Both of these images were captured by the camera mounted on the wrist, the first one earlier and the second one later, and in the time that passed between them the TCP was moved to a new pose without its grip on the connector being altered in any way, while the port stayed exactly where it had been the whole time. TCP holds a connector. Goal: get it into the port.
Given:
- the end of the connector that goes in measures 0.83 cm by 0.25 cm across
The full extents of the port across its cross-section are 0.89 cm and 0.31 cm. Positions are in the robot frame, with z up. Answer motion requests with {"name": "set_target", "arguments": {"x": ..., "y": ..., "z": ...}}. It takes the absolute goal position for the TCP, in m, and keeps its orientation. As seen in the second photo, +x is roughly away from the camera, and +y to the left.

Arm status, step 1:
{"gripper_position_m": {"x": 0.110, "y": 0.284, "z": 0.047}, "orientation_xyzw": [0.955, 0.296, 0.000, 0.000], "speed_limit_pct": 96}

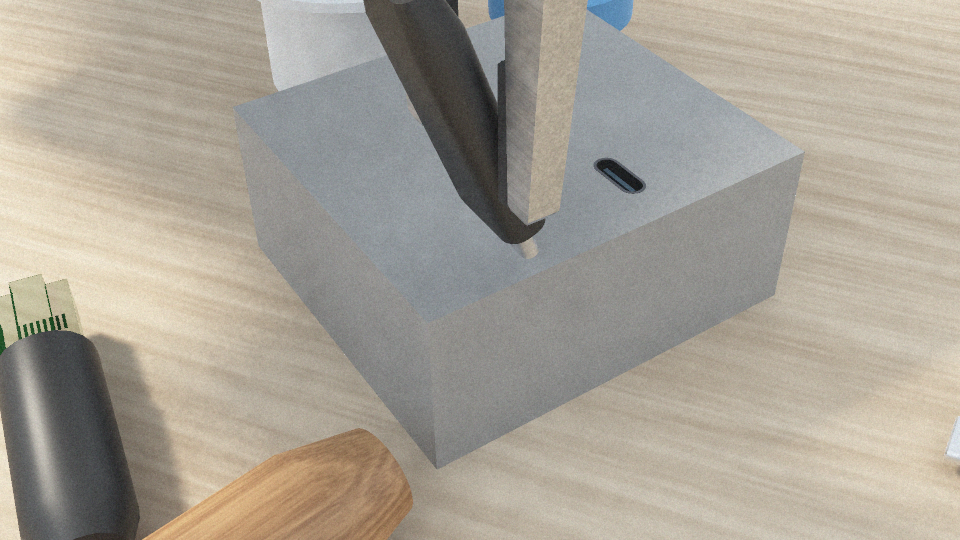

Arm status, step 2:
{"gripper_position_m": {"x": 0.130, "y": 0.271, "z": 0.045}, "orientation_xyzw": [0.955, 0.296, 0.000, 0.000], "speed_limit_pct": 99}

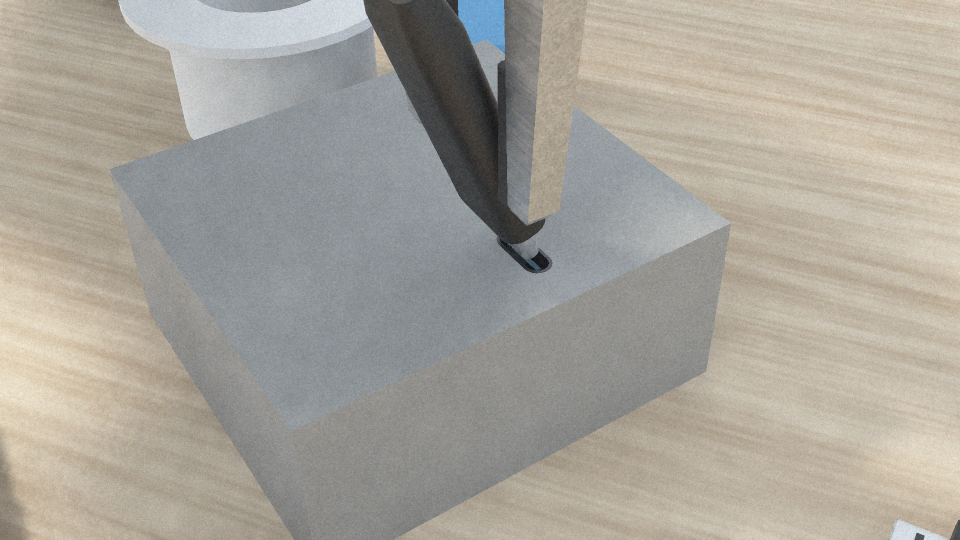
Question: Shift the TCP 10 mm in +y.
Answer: {"name": "set_target", "arguments": {"x": 0.130, "y": 0.281, "z": 0.045}}

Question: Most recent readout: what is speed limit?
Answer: 99%

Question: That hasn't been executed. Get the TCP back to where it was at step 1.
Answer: {"name": "set_target", "arguments": {"x": 0.110, "y": 0.284, "z": 0.047}}
